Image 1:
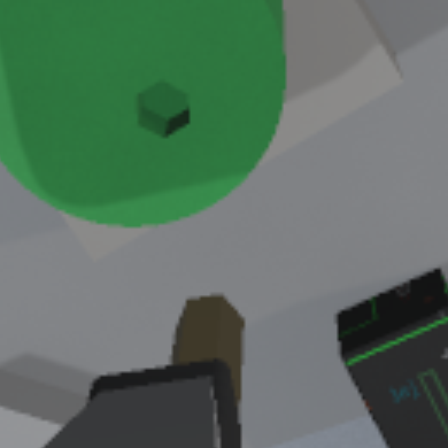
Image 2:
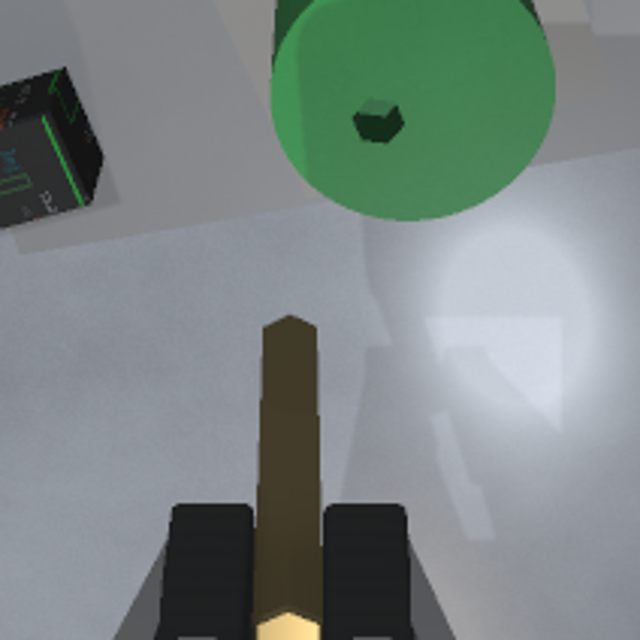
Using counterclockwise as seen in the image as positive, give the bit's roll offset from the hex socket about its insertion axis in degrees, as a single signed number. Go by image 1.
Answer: -22.1

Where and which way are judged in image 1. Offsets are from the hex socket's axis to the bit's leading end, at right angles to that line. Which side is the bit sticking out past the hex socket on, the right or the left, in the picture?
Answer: right

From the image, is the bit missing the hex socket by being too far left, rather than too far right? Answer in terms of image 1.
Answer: No

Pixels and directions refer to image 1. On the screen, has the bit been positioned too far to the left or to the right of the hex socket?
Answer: It has been positioned too far to the right.

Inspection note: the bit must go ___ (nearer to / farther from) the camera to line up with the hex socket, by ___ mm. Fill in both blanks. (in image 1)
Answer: Nearer to, 9 mm
